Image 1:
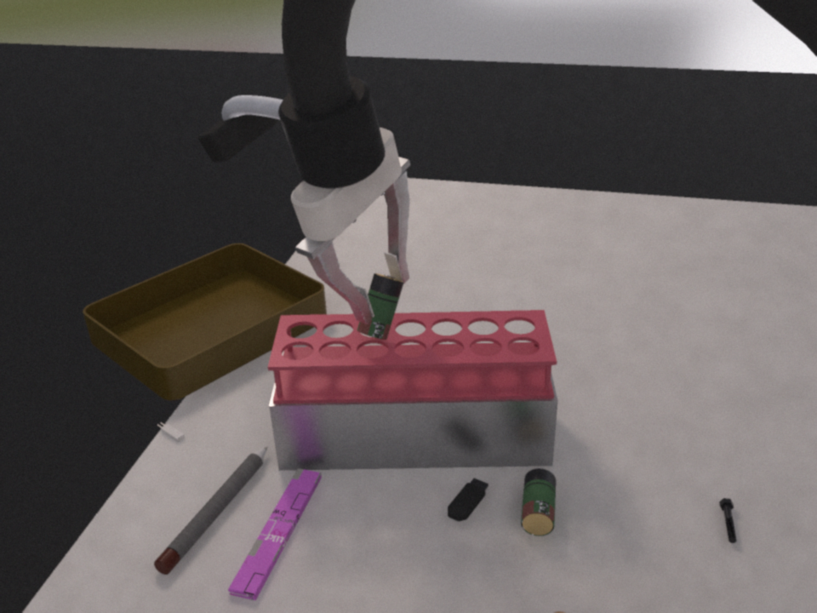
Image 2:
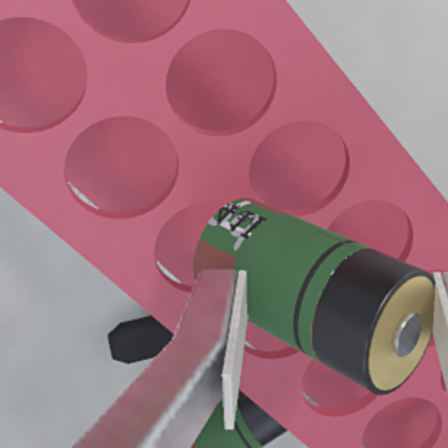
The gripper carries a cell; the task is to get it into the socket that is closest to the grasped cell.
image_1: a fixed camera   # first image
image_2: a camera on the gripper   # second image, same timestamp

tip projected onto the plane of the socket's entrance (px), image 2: [226, 230]
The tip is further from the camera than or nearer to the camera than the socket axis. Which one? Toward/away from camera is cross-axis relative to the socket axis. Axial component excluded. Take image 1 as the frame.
further
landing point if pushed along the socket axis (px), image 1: [372, 344]
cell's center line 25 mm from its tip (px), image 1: [380, 306]
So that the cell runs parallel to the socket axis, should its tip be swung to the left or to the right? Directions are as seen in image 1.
right
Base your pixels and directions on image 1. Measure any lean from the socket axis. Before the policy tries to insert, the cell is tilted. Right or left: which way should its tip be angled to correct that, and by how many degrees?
Right, 20 degrees
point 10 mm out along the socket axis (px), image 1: [371, 339]
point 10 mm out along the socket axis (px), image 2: [213, 269]
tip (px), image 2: [233, 248]
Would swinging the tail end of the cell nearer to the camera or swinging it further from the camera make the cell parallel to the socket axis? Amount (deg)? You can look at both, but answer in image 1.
26° nearer
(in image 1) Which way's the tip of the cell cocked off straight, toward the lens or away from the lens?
Toward
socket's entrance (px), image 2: [207, 248]
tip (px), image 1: [371, 335]
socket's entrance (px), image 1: [372, 349]
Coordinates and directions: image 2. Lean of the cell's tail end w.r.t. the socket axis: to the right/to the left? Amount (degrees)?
32° right
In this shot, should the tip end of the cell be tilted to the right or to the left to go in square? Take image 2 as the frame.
It should be tilted to the right.
